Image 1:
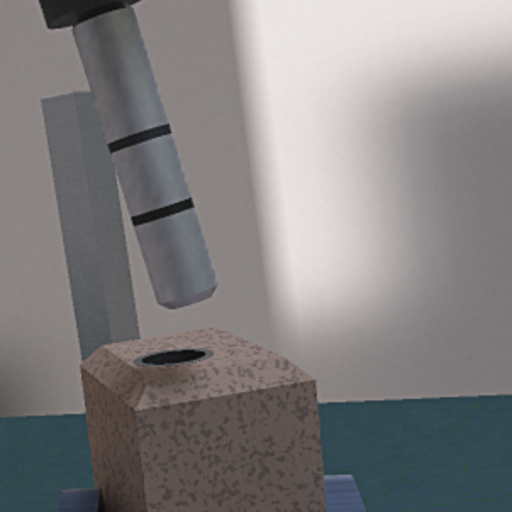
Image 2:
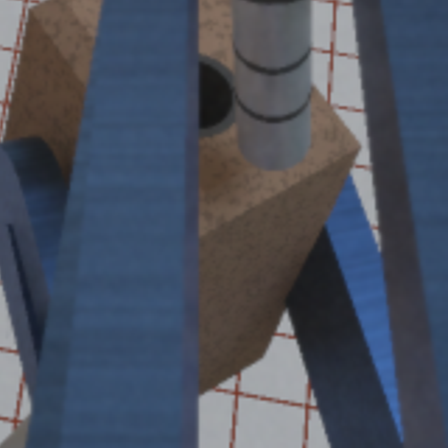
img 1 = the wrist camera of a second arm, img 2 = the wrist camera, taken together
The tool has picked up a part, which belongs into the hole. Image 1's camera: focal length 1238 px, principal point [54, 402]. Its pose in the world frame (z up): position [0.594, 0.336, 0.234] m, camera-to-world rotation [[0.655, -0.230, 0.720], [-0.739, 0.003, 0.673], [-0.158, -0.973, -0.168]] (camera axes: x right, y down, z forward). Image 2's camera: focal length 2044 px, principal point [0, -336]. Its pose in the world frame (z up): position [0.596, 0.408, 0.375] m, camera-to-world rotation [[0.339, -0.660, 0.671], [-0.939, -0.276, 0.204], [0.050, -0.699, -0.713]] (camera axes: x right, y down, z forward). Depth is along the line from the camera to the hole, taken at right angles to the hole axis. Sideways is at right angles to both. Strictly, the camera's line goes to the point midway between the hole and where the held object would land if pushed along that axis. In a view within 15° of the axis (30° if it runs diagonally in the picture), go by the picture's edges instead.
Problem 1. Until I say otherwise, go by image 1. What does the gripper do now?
Swing the part's tail end 11 deg to the right and 4 deg toward the viewer, pivoting on its leading end. Move the part 2 mm to the left and 10 mm away from the viewer. Then push it straight in.
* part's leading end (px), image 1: [190, 302]
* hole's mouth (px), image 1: [173, 357]
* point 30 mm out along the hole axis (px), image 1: [142, 78]
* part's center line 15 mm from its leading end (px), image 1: [145, 158]
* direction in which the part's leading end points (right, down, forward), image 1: [0.31, 0.94, 0.14]
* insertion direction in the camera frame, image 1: [0.13, 0.97, 0.22]
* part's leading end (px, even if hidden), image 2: [273, 143]
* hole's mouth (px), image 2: [194, 94]
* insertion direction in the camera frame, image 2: [-0.10, 0.67, 0.74]
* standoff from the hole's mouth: 7 mm
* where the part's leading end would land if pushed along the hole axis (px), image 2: [257, 184]
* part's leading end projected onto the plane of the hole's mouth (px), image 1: [198, 374]
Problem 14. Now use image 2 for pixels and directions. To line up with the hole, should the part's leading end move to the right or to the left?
left
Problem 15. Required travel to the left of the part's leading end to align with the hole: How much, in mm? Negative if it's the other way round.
+8
